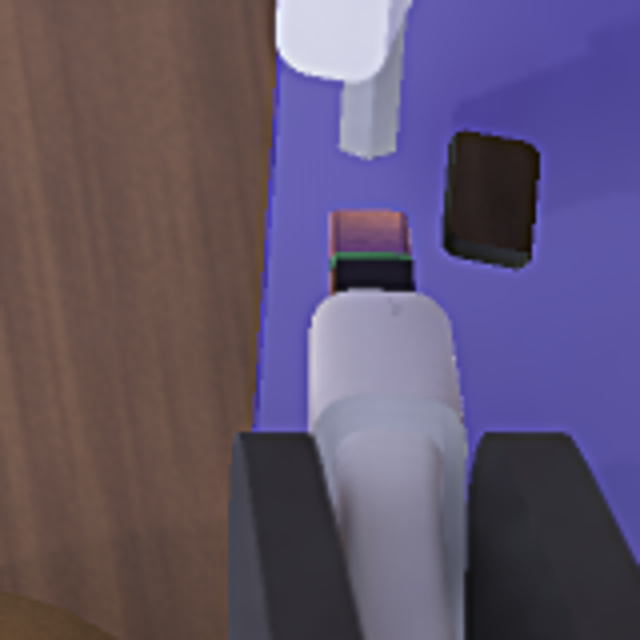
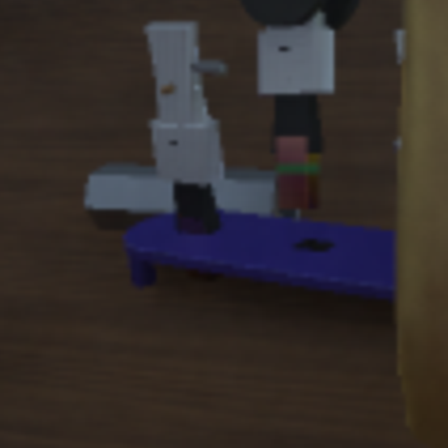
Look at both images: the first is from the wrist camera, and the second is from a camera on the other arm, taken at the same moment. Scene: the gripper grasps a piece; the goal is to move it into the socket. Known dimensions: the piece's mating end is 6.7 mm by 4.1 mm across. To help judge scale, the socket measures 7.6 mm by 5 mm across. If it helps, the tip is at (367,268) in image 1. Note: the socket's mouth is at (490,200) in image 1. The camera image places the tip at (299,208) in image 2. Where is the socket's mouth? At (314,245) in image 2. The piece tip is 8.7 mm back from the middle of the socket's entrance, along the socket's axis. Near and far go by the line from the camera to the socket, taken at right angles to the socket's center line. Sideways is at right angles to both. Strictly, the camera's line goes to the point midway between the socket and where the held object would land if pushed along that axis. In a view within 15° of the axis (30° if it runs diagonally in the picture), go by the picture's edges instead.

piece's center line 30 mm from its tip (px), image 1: (386,541)
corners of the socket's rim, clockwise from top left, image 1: (450,127), (542,144), (530,272), (439,254)
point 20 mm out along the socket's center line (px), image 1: (405,365)
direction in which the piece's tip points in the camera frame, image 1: [0.11, -0.18, 0.98]
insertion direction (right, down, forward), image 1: [0.37, -0.24, 0.90]
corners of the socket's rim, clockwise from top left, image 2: (289,247), (305,238), (339,243), (323,252)
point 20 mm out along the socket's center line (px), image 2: (301,139)
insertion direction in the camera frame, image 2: [0.06, 0.96, 0.26]
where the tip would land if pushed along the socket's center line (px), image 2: (305,254)
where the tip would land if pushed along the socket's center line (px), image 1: (406,203)
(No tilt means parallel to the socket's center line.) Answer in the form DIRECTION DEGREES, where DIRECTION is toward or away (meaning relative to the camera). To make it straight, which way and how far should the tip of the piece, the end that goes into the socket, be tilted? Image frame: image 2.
away 15.1
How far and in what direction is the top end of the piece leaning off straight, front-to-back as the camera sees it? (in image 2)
15.1° away from the camera
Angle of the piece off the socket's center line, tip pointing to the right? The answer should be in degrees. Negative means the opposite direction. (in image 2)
-5.3
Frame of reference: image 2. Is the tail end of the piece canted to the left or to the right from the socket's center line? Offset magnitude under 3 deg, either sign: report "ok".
right
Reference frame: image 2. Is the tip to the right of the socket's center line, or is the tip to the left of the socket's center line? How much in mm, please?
left, 2 mm
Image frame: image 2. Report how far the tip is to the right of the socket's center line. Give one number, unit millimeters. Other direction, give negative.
-2
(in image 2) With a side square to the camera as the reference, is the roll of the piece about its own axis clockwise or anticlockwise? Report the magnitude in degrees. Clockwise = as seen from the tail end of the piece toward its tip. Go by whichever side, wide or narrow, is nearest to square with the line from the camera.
Unclear from this view: somewhere between 75.0 deg clockwise and 22.0 deg clockwise. I'd look again from closer, or from another side.
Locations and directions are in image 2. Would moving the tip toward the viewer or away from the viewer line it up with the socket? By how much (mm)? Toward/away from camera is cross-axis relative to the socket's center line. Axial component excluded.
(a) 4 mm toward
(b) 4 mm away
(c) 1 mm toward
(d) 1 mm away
b
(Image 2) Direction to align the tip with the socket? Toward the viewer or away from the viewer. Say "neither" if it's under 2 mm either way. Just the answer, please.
away
